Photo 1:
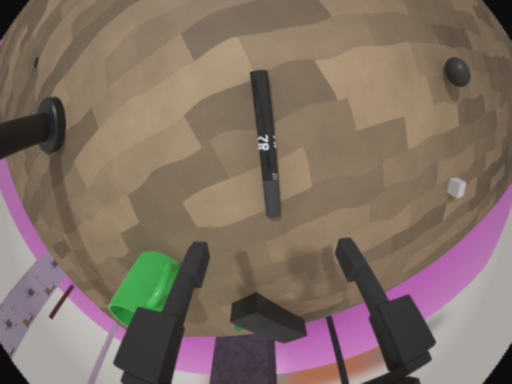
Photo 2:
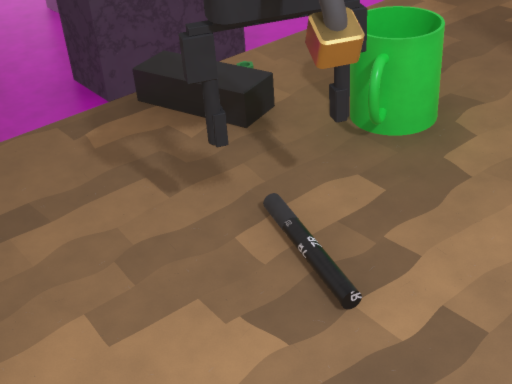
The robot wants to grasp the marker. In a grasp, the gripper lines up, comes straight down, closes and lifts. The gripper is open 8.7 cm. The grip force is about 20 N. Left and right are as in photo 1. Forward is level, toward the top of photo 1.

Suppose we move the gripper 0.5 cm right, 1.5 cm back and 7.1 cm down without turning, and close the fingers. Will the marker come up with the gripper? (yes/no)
no

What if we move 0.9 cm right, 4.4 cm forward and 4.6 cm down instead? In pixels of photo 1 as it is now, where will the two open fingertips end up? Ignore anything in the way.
[227, 165] and [335, 165]

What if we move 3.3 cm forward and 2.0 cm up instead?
[191, 226] and [362, 221]
